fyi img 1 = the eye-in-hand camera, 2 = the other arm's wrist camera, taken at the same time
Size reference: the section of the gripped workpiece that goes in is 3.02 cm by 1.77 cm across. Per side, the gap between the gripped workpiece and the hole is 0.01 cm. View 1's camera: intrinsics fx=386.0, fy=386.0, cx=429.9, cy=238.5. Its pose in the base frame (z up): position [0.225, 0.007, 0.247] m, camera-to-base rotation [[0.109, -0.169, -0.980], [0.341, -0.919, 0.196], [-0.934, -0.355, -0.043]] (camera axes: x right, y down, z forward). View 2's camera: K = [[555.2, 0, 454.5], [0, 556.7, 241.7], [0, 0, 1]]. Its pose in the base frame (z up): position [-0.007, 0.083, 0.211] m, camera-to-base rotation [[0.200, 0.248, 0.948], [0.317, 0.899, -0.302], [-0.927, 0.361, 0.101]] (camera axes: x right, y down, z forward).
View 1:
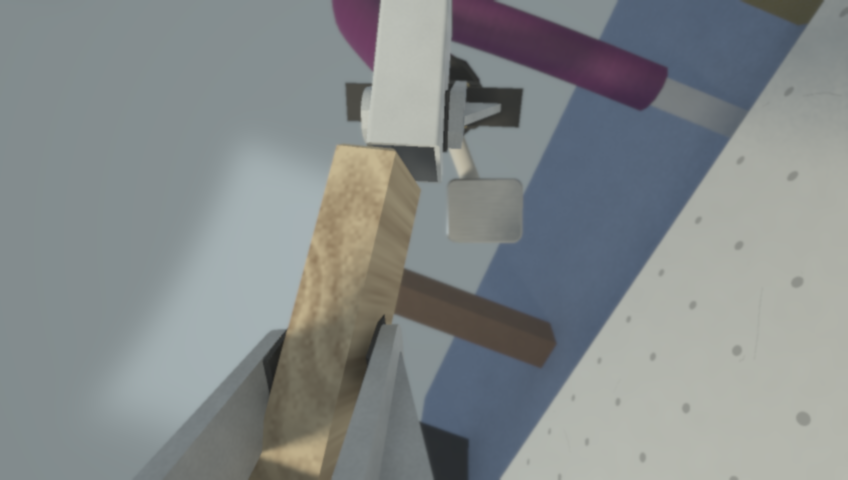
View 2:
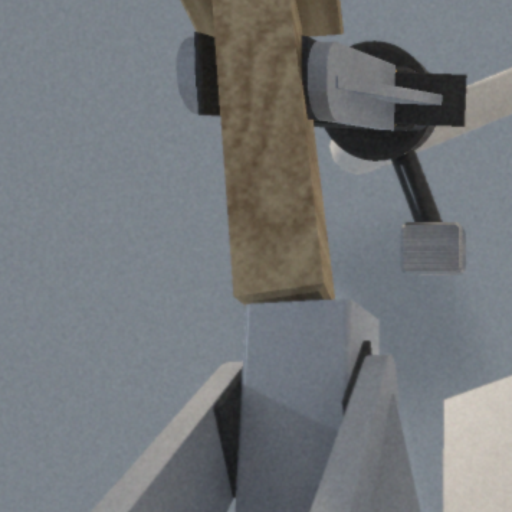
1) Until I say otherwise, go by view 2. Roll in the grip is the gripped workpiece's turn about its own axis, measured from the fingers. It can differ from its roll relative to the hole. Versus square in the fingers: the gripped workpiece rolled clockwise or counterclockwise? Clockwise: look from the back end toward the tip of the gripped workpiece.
Counterclockwise
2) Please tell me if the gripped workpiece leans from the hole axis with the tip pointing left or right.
Right
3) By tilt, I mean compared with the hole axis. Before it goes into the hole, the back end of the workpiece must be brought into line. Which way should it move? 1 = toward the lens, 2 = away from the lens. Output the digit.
1
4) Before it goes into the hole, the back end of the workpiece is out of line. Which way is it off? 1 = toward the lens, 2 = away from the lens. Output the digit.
2
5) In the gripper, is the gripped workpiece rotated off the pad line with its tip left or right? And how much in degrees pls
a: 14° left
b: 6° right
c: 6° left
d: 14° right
d
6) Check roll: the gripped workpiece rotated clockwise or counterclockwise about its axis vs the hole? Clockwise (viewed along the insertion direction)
Counterclockwise
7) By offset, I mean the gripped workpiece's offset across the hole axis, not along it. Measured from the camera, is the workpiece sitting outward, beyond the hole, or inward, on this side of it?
Outward
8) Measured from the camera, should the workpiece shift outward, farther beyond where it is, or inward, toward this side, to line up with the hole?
Inward
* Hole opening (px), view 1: (408, 165)
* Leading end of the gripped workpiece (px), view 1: (384, 166)
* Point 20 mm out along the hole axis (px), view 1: (403, 226)
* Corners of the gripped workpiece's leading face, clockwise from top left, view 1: (343, 143), (393, 148), (417, 184), (376, 179)
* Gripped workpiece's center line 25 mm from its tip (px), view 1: (365, 243)
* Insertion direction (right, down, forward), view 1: [0.07, -0.98, 0.18]
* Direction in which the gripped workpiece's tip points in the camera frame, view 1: [0.20, -0.96, 0.18]
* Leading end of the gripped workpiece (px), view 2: (292, 309)
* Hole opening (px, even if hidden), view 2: (320, 313)
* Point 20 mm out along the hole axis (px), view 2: (321, 226)
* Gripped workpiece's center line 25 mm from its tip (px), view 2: (281, 206)
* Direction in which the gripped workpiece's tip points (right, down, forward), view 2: [0.18, 0.94, -0.28]
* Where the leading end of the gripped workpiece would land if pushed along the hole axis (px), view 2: (291, 316)
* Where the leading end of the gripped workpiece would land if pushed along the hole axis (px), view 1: (384, 161)
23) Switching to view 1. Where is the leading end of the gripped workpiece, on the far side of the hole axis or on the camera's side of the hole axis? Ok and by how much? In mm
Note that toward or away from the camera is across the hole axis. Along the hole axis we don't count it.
1.5 mm to the camera's side
